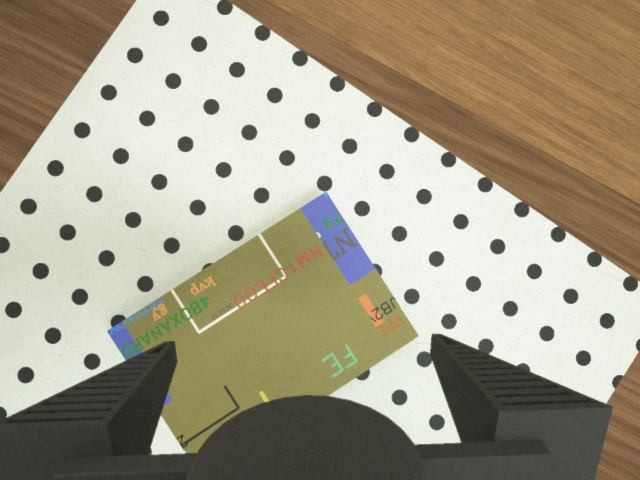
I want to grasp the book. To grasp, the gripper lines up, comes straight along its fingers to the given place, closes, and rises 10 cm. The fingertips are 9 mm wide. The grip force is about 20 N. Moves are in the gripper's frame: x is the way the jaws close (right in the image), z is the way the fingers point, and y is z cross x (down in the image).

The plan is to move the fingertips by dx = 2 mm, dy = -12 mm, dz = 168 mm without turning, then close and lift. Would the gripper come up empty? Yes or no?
Yes

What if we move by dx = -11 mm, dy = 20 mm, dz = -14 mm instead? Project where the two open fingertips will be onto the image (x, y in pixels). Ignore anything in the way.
(143, 420) and (409, 411)

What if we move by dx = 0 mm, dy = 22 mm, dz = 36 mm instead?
(200, 349) and (406, 343)

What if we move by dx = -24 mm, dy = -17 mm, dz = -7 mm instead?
(100, 324) and (376, 316)

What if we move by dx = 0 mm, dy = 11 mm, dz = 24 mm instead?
(192, 343) and (414, 336)
